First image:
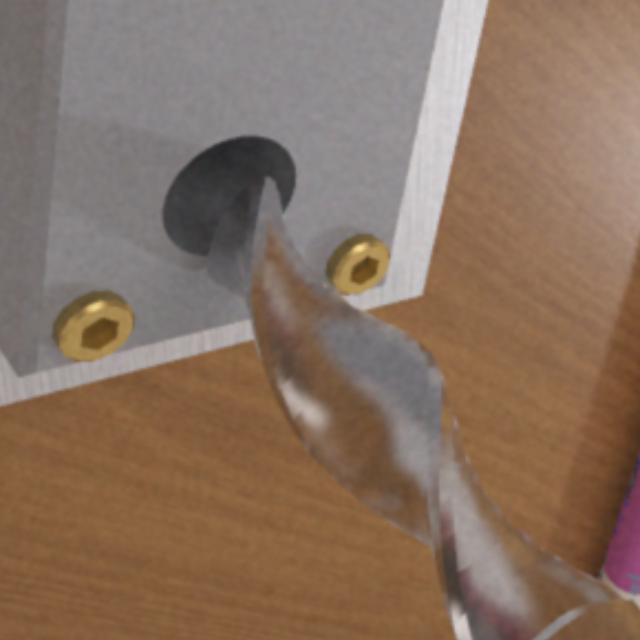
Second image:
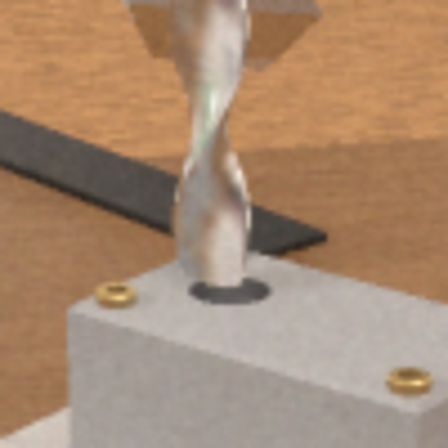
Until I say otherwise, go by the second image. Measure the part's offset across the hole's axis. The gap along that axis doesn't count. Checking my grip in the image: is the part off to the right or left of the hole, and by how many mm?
Left, 2.9 mm
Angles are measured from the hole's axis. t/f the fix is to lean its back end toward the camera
true
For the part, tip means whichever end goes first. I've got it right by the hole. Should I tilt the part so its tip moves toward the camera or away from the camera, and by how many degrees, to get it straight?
Tip away from the camera, 4°
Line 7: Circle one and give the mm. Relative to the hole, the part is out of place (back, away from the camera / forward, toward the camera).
Back, away from the camera, 1.3 mm
